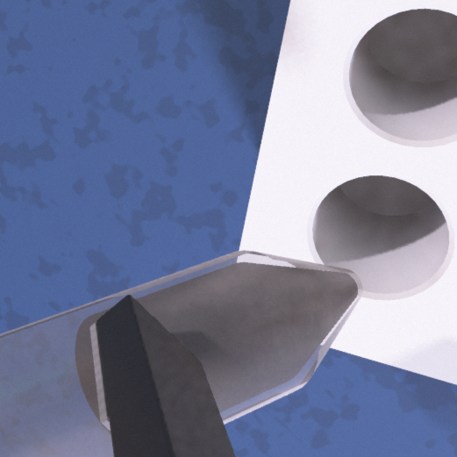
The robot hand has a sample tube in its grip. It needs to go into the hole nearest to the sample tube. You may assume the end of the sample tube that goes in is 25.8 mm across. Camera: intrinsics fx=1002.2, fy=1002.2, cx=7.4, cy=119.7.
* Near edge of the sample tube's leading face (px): [351, 270]
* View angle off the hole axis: 24°
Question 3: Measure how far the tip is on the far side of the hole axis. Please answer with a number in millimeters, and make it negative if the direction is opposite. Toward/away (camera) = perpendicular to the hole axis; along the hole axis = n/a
-3.4
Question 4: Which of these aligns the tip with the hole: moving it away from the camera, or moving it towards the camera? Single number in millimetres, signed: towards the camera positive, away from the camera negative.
-3.4
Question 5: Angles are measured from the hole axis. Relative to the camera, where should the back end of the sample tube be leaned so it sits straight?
Toward the camera
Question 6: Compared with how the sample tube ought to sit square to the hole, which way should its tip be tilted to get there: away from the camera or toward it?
Away from the camera
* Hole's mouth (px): [378, 237]
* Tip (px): [348, 285]
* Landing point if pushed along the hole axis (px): [362, 219]
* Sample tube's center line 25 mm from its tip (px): [253, 324]
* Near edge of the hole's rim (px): [389, 178]
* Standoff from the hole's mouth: 31.5 mm
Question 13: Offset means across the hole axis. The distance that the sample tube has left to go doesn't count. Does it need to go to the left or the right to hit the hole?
right
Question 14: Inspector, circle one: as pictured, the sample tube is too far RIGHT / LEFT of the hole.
Left
